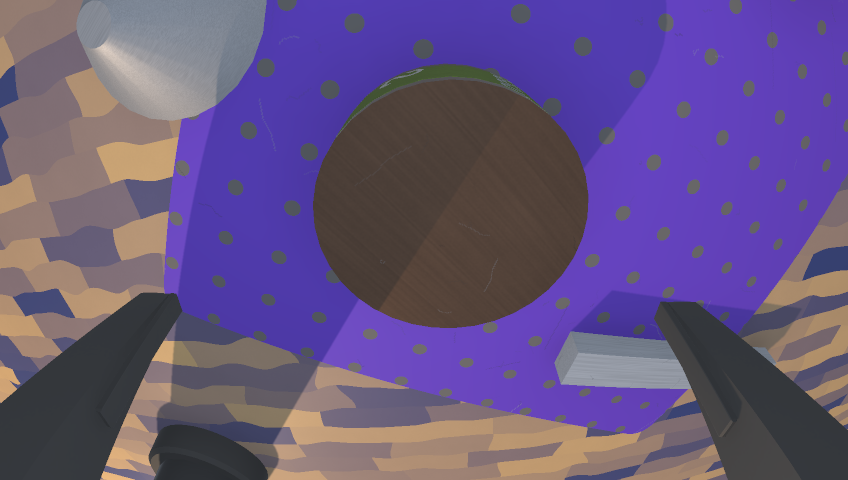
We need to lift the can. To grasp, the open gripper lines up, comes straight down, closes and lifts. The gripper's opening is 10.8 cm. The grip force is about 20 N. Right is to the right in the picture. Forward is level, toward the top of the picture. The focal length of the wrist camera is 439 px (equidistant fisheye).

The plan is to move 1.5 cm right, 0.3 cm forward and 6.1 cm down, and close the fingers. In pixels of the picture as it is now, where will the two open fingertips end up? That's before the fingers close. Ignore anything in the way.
[300, 181] and [619, 189]

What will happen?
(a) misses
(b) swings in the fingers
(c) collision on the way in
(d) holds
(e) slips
d

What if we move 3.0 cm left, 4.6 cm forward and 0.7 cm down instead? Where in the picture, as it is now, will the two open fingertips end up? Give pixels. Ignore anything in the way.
[49, 109] and [555, 83]

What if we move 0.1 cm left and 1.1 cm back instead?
[189, 336] and [638, 344]
